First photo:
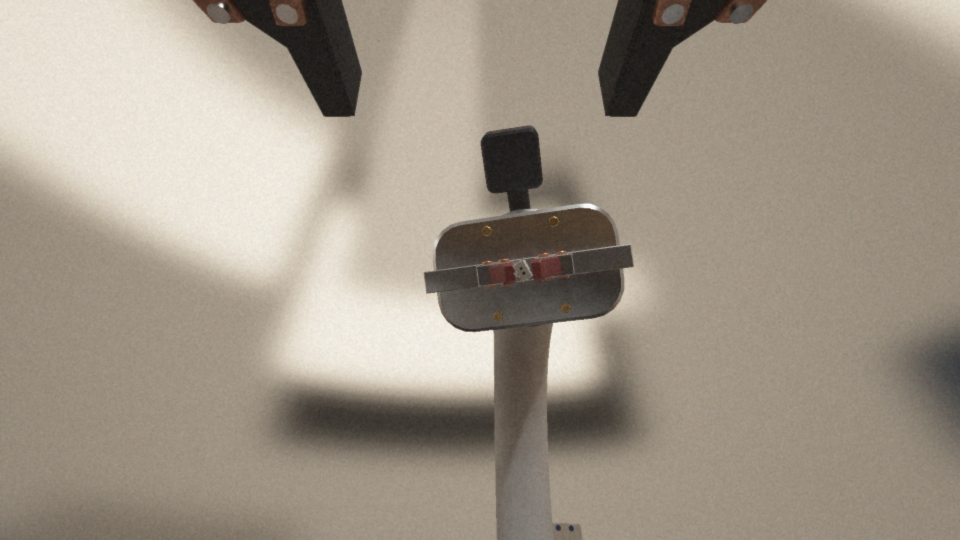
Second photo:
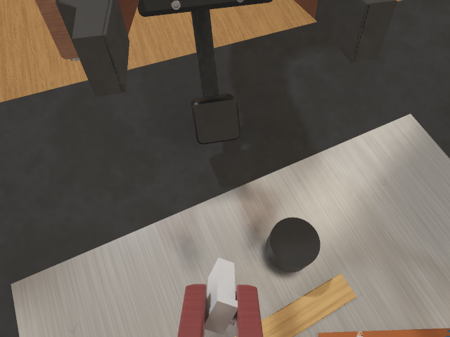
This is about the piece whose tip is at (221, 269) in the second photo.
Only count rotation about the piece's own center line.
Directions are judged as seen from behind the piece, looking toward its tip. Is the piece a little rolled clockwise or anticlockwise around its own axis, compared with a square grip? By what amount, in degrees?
clockwise, 22 degrees
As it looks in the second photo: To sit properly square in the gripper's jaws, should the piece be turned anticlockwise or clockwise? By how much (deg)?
anticlockwise, 22 degrees
